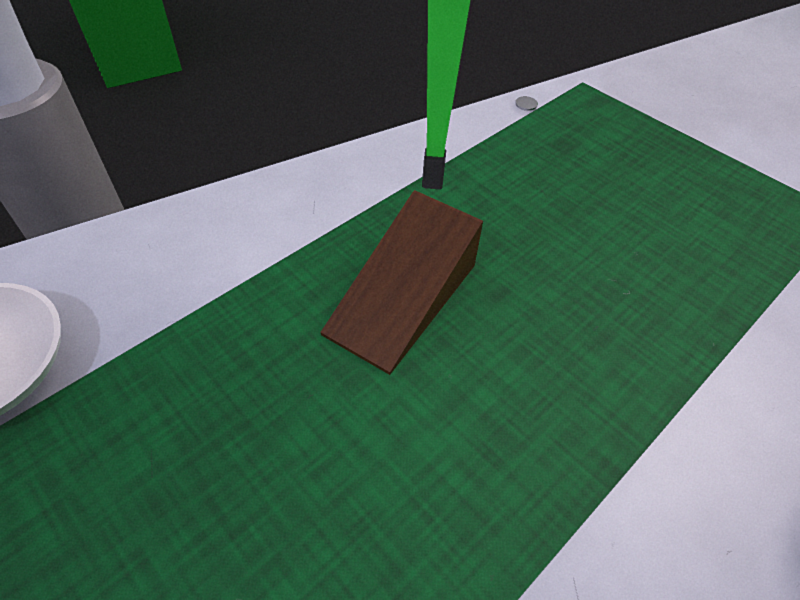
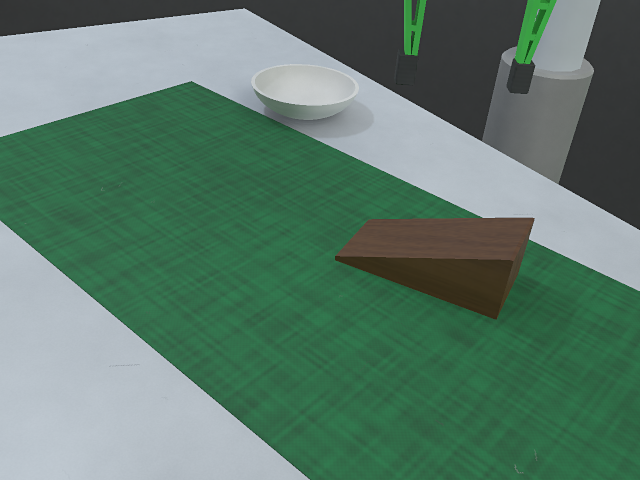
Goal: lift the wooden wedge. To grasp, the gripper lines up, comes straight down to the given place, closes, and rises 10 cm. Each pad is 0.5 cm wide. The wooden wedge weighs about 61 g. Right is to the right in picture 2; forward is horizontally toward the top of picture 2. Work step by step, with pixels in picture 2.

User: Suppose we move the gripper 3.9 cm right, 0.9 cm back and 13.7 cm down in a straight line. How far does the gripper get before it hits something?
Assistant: Path of the gripper's tip: [460, 86] to [484, 318]
Height above the table: 11.8 cm to -1.9 cm
After 8.2 cm, a finger hits the wooden wedge at [528, 231].
Answer: About 8.2 cm
